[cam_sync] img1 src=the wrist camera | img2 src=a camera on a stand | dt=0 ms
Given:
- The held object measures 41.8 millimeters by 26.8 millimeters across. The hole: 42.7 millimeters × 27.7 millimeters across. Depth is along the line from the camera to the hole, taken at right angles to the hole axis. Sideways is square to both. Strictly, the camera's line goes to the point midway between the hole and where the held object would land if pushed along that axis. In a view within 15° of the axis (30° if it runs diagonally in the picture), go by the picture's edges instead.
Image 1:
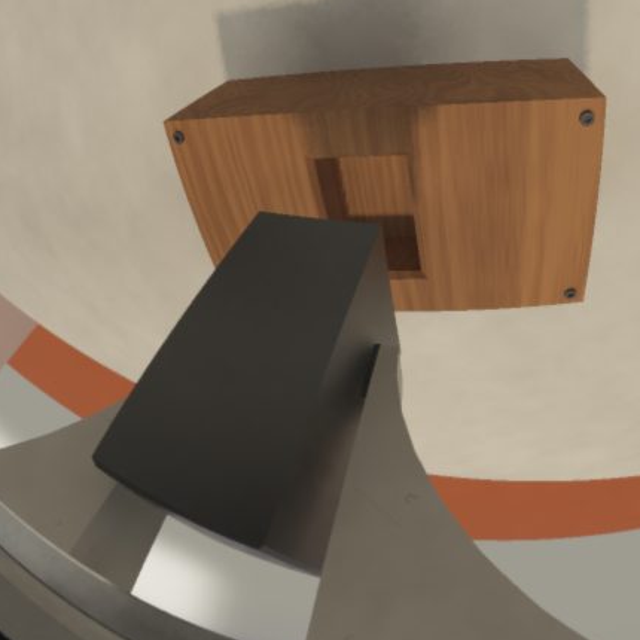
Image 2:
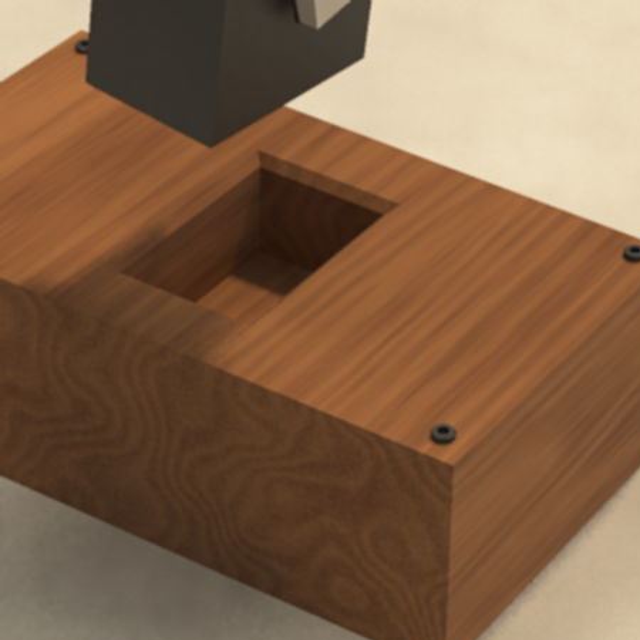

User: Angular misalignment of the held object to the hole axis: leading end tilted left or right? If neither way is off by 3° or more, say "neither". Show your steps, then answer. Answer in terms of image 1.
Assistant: Leading end at (335, 288)
50 mm back along its center line: (252, 492)
If it were straight, that would be at (271, 495)
The difference has a component of 20.0 px left
At about 6.5 px/mm, that's 20.0 / 6.5 = 3.1 mm
Its rear end leans asin(3.1 / 50) = 4° that way, so its leading end points right
Final answer: right
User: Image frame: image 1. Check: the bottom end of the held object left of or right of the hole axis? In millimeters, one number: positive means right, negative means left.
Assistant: -2.6
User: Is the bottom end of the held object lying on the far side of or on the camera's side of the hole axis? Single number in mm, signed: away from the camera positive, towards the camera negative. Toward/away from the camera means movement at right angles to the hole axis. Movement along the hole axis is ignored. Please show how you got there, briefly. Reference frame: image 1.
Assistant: Image 1: leading end at (335, 288), hole at (368, 222)
Image 2: leading end at (227, 74), hole at (254, 234)
Let g be the gap along the axis, d the offset away from image 1's camera, and s the offset to the right in image 1
s ≈ -2.6 mm
In image 1 it looks 16.9 mm out along the axis: 0.6 g + 0.8 d + 0.01 s = 16.9
In image 2 it looks -4.3 mm across the axis (right is positive): 0.87 d - 0.49 s = -4.3
Solving: g = 36.8 mm, d = -6.4 mm
Final answer: -6.4
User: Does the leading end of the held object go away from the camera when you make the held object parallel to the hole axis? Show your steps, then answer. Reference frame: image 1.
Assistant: If it were straight, the held object would be seen about 47° from end-on
It's seen about 52° from end-on
Its rear end leans 52 - 47 = 5° away from the camera, so its leading end points towards the camera
Final answer: yes
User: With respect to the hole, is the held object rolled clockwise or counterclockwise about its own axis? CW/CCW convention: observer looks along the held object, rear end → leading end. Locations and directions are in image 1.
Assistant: clockwise
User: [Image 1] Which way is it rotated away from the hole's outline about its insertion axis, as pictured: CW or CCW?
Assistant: CW
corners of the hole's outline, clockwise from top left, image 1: (311, 161), (405, 158), (421, 274), (339, 274)
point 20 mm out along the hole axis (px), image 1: (354, 265)
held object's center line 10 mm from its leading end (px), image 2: (232, 23)
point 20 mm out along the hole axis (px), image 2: (253, 139)
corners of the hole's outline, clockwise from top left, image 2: (118, 264), (259, 157), (384, 205), (248, 316)
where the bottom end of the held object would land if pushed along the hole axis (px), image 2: (230, 251)
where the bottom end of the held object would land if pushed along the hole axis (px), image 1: (366, 203)
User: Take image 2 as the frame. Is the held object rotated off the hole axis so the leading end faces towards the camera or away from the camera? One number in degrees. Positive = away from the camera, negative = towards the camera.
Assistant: 1
